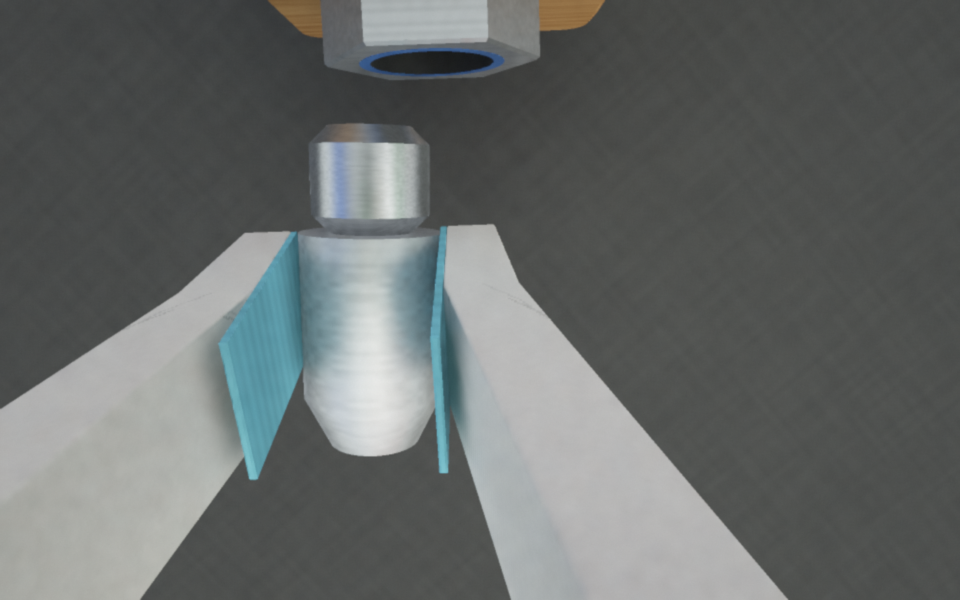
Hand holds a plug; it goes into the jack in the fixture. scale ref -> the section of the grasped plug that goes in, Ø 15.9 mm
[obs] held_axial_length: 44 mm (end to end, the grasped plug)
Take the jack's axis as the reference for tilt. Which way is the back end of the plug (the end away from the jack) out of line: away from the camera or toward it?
Away from the camera
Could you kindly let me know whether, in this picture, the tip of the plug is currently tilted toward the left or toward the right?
The tip is tilted toward the right.
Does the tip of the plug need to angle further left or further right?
Further left
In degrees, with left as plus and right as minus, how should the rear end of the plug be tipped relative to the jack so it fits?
-2°
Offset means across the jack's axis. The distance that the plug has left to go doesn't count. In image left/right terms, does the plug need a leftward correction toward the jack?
No
